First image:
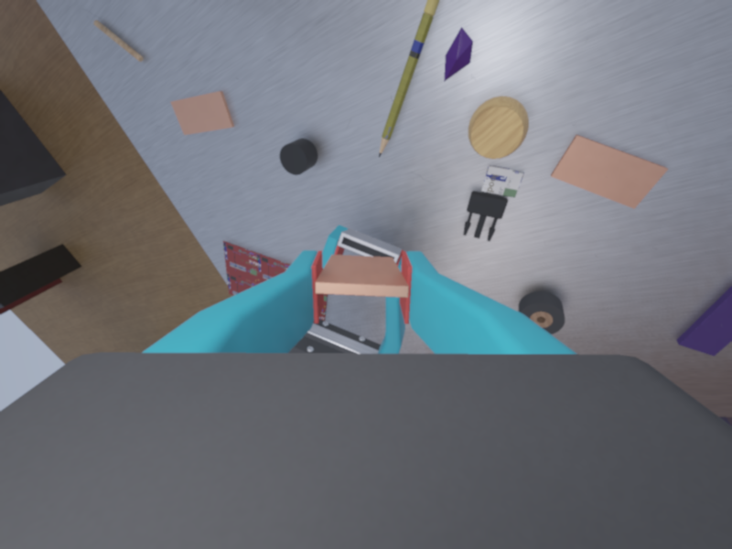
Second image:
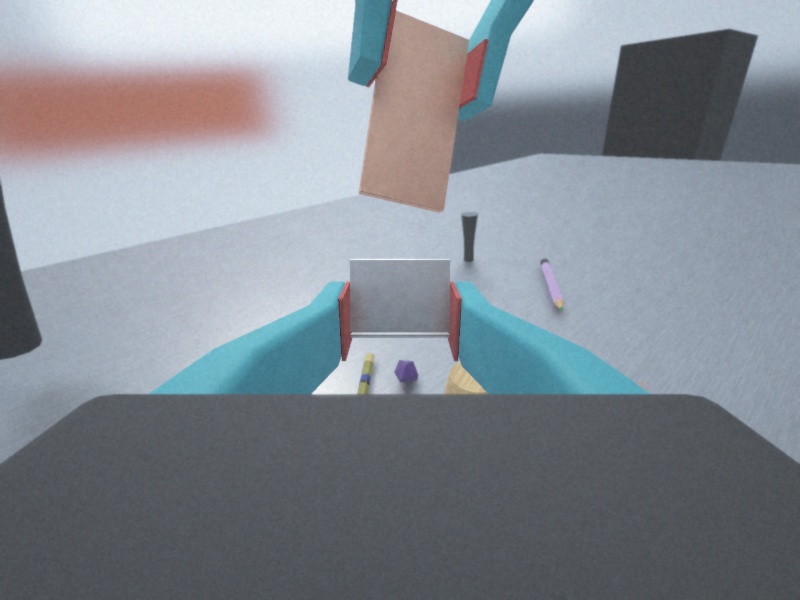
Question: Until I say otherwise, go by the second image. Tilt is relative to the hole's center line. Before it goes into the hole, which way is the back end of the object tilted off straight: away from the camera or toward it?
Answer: The back end is tilted 3° away from the camera.
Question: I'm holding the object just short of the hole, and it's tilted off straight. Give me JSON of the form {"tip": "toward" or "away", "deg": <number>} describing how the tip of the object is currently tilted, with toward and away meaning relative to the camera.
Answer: {"tip": "toward", "deg": 3}
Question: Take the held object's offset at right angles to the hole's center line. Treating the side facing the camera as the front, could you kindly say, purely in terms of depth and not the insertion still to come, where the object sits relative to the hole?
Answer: In front of it
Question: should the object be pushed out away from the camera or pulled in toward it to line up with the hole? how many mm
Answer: pushed out away from the camera, 2.4 mm
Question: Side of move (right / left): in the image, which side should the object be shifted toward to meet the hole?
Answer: Left
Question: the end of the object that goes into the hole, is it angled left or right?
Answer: left
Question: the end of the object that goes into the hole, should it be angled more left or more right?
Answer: right
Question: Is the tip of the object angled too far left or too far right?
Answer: Too far left
